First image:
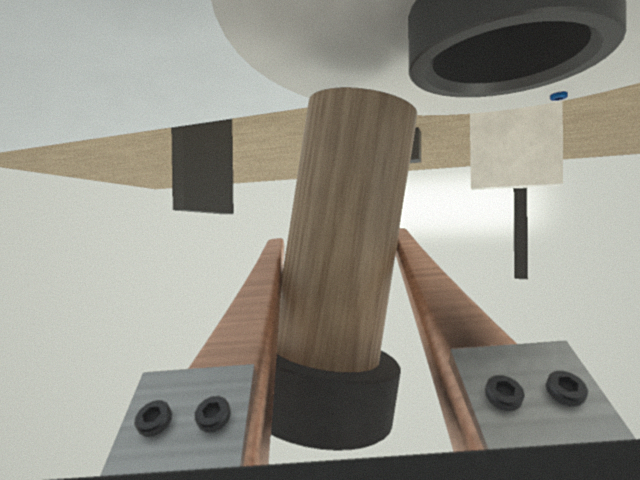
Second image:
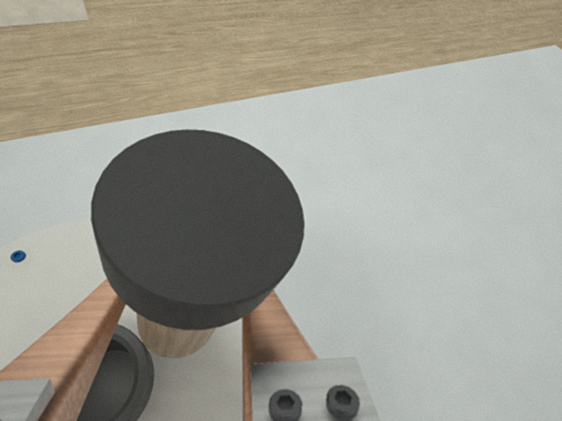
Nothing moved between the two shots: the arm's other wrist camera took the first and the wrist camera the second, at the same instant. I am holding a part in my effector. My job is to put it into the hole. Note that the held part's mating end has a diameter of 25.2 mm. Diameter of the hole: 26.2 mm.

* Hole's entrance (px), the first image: (505,64)
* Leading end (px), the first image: (362,109)
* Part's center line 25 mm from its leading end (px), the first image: (345,216)
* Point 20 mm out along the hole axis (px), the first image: (506,172)
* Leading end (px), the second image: (178,317)
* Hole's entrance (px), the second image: (86,380)
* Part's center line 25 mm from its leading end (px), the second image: (184,293)
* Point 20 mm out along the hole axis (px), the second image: (61,371)
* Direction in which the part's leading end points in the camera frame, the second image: [-0.31, 0.52, 0.79]
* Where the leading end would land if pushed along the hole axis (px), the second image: (178,319)
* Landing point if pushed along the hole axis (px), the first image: (362,99)
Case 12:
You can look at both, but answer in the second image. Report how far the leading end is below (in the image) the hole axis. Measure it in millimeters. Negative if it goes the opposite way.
-19.0
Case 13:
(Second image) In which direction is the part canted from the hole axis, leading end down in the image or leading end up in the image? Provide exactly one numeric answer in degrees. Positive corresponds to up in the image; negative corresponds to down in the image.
-0.6
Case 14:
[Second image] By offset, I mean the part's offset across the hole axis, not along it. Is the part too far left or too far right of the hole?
right
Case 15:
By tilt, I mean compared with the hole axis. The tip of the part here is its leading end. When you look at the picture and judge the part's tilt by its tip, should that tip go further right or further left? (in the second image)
The tip should go further right.
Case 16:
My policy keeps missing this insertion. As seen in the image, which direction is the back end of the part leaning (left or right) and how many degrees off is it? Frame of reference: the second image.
Right, 9.4 degrees
